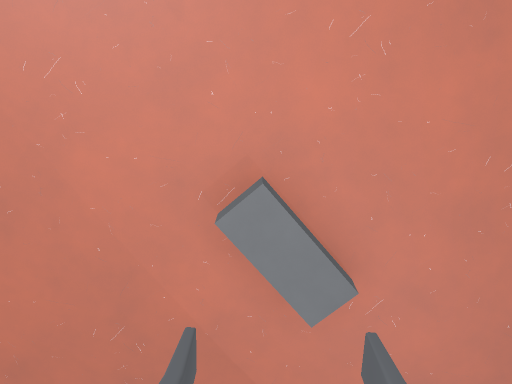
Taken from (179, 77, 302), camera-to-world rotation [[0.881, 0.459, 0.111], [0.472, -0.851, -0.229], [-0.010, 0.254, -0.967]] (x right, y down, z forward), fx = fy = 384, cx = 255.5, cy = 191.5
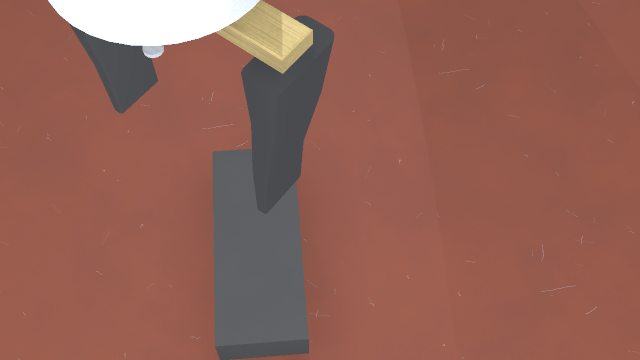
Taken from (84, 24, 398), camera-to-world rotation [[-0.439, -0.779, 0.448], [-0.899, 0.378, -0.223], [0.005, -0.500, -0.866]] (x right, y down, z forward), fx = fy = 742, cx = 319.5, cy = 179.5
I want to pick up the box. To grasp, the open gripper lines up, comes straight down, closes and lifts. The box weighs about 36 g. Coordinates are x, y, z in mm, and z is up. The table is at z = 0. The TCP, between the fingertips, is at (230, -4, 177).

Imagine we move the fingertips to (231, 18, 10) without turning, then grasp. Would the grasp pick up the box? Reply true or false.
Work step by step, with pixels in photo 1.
Open fingertips: (242, 190) and (323, 192)
Their height above the table: 10 mm
Way in: a finger hits the box at (236, 206).
Answer: false

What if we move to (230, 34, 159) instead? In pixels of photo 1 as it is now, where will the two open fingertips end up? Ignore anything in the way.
(244, 250) and (402, 254)

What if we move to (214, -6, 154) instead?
(168, 304) and (313, 308)
